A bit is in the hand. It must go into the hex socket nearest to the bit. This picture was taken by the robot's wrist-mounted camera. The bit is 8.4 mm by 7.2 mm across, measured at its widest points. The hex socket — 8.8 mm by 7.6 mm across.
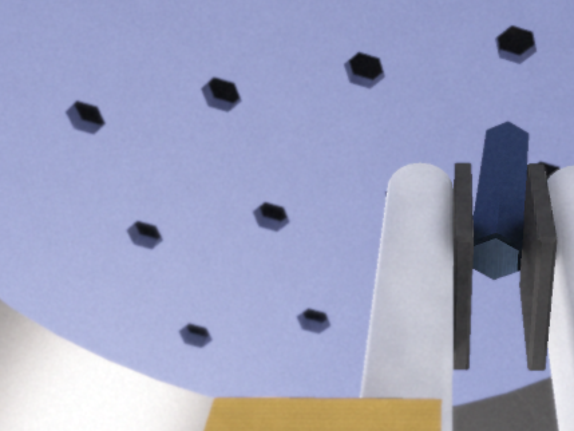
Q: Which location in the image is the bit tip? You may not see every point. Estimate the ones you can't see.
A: (507, 140)
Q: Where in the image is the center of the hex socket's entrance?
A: (516, 44)
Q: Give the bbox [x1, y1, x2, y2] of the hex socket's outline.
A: [495, 25, 536, 63]
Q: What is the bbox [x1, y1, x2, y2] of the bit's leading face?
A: [488, 123, 526, 157]
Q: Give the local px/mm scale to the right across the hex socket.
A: 5.1
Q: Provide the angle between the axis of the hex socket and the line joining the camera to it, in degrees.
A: 26 degrees
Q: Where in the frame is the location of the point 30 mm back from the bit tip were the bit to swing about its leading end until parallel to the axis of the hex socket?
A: (504, 259)
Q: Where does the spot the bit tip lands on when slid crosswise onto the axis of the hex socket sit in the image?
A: (515, 122)
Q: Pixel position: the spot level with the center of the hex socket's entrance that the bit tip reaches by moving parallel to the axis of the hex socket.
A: (509, 61)
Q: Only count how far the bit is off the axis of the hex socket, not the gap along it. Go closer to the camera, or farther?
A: Closer.
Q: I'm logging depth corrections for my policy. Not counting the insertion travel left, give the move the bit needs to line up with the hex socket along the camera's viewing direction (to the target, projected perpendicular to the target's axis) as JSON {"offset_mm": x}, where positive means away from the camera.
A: {"offset_mm": -3.6}
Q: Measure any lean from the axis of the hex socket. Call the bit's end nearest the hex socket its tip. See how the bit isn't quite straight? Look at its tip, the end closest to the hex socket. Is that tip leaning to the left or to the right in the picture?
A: Right
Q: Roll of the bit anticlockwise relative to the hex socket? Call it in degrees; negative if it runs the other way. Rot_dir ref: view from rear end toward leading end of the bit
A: -14
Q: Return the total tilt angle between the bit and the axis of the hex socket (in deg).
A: 3 degrees
